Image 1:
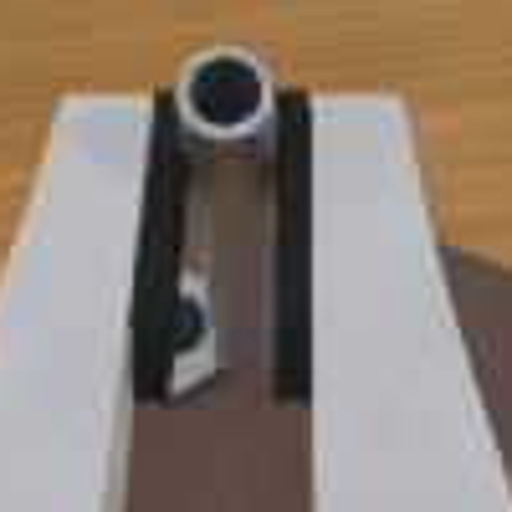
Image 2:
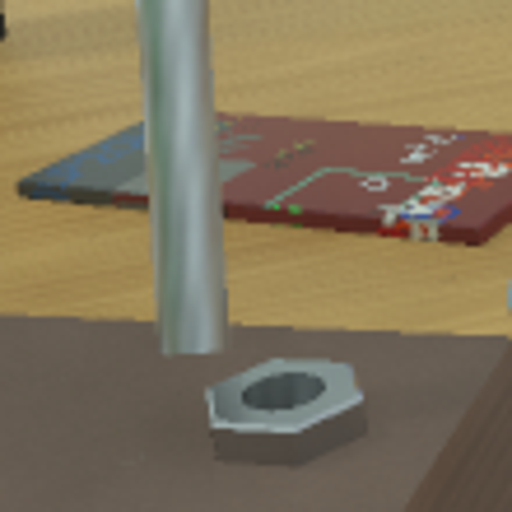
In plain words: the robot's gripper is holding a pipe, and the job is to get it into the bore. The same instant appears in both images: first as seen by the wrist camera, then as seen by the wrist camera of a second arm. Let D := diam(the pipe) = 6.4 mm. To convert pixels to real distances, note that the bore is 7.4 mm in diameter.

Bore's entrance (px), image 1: (168, 323)
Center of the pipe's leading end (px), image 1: (248, 345)
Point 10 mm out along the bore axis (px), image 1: (169, 264)
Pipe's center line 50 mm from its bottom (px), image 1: (233, 190)
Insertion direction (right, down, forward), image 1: [-0.06, 0.63, 0.77]
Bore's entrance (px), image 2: (283, 391)
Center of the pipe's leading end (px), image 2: (194, 350)
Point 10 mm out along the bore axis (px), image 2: (268, 286)
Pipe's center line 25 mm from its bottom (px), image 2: (176, 71)
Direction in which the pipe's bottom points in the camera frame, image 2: [0.07, 1.00, -0.01]
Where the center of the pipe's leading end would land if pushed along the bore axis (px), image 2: (199, 382)
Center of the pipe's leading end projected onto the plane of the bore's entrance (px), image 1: (246, 363)

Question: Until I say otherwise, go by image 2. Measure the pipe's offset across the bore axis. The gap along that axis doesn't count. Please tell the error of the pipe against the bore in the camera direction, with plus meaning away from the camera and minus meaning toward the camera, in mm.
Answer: +4.8 mm

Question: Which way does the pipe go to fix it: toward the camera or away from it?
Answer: Toward the camera, 4.8 mm.

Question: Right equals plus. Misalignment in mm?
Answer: -7.1 mm

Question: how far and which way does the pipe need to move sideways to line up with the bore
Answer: 7.1 mm right

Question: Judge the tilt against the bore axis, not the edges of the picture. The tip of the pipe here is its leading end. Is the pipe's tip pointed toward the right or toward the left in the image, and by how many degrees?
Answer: Toward the left, 5°

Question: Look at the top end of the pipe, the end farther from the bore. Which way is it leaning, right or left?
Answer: Right

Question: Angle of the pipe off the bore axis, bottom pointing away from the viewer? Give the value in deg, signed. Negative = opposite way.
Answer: -19

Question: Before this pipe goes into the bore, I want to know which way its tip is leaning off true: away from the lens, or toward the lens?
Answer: Toward the lens

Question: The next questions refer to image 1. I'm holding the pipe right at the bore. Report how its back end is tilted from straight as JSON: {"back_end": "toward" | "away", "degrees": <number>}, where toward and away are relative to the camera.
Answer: {"back_end": "toward", "degrees": 19}

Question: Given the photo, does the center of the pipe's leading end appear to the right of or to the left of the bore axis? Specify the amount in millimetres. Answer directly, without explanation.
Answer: Right, 7.6 mm

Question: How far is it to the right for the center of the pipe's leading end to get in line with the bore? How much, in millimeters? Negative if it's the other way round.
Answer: -7.6
